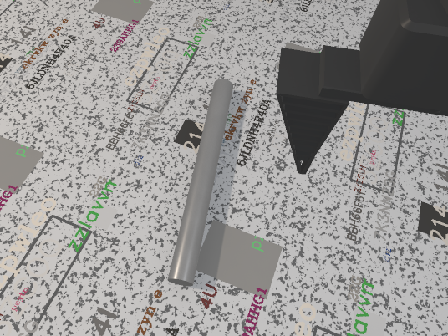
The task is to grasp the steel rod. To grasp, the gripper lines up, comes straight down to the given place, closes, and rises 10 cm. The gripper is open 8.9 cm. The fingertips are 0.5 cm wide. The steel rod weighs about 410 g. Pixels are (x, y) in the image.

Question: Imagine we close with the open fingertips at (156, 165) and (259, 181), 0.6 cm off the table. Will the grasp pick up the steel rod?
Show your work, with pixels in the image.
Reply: Way in: clear.
The fingers overlap it by 1.3 cm from their tips.
Width at the pads: 1.9 cm
Once gripped, the pads press on it head-on.
Weight: about 410 g
Center of mass: (205, 169), 0.1 cm horizontally from the middle of where it's gripped
The pads can hold that.
Answer: Yes.
